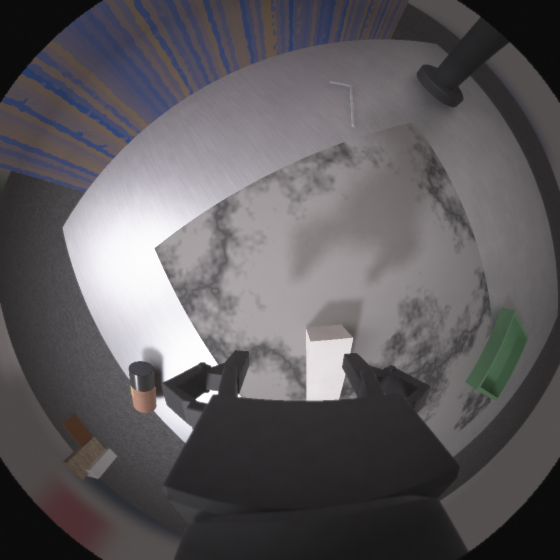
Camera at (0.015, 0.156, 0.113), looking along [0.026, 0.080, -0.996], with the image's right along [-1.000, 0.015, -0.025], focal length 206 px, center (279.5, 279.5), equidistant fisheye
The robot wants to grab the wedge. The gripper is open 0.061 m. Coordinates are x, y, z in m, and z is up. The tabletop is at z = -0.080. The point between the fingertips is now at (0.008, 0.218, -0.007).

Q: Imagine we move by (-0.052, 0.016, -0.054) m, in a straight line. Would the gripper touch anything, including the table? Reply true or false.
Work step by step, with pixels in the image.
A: Path of the gripper's tip: (296, 361) to (348, 346)
Height above the table: 0.073 m to 0.018 m
After 0.064 m, a finger hits the wedge at (310, 347).
Answer: true

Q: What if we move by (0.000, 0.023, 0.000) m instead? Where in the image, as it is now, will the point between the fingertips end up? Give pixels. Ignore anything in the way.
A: (296, 390)

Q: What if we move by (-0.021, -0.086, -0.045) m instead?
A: (319, 233)

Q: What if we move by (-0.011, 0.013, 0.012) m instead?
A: (314, 387)

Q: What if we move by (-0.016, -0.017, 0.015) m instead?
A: (326, 345)

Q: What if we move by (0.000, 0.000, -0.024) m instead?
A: (295, 347)

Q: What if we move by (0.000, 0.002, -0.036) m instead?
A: (294, 343)

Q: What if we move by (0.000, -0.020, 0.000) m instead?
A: (297, 332)
